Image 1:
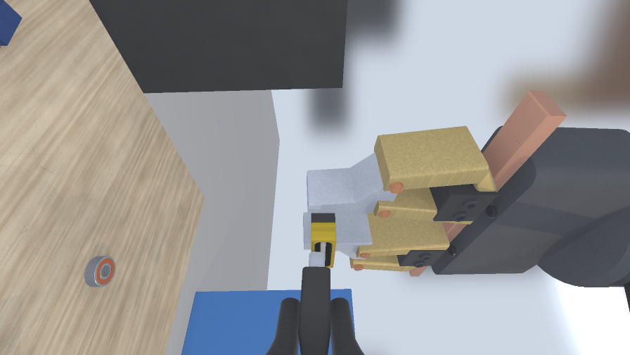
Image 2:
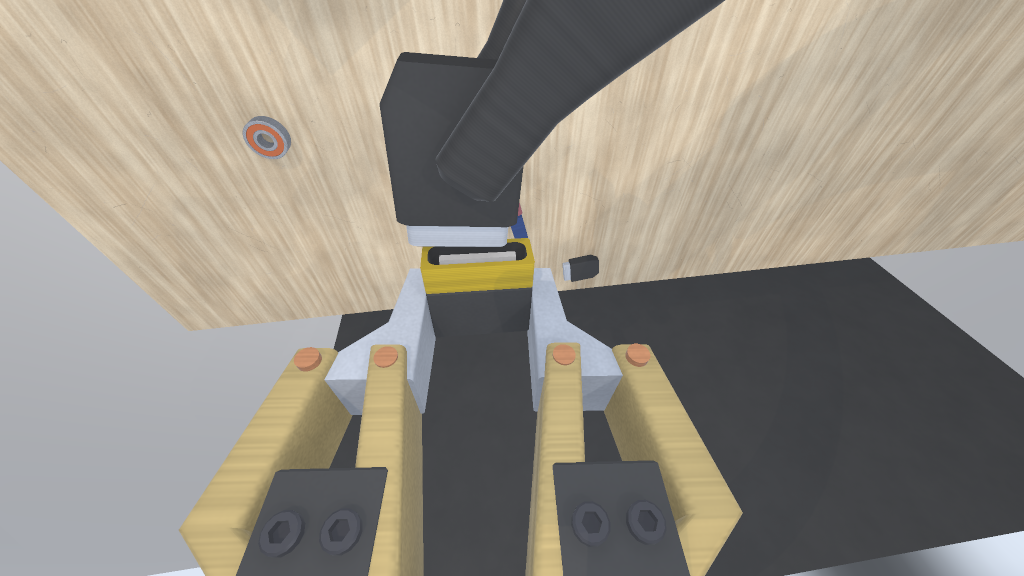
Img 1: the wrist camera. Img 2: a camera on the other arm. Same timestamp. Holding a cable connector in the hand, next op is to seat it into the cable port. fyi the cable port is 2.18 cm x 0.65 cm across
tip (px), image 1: [317, 265]
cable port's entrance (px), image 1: [323, 255]
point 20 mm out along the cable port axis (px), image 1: [324, 310]
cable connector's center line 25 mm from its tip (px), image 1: [314, 334]
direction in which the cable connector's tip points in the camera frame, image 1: [0.04, -0.72, 0.69]
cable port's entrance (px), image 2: [477, 253]
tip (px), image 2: [458, 239]
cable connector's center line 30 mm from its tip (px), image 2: [456, 87]
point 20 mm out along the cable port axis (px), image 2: [472, 167]
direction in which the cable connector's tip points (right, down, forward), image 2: [-0.09, 0.73, 0.67]
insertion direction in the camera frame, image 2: [-0.02, 0.71, 0.71]
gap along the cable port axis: 2.3 mm
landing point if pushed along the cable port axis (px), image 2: [459, 247]
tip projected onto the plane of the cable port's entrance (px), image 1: [316, 259]

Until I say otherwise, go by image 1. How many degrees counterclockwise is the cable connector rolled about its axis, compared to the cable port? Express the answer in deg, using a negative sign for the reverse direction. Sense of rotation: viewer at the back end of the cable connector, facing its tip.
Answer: 0.0

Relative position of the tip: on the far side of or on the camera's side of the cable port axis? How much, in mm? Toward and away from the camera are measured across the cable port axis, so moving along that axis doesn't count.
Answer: far side, 3.9 mm

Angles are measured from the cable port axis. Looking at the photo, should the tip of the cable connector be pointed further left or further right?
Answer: It should be pointed further left.

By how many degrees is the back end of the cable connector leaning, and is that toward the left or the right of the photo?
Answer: 2.1°, toward the left.

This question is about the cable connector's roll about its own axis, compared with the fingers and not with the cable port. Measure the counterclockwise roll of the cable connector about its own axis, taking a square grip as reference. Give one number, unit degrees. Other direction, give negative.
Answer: -0.1

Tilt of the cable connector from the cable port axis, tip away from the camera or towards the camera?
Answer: away

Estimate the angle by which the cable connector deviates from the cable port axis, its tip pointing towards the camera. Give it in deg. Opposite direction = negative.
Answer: -4.3

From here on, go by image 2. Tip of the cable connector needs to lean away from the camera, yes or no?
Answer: Yes
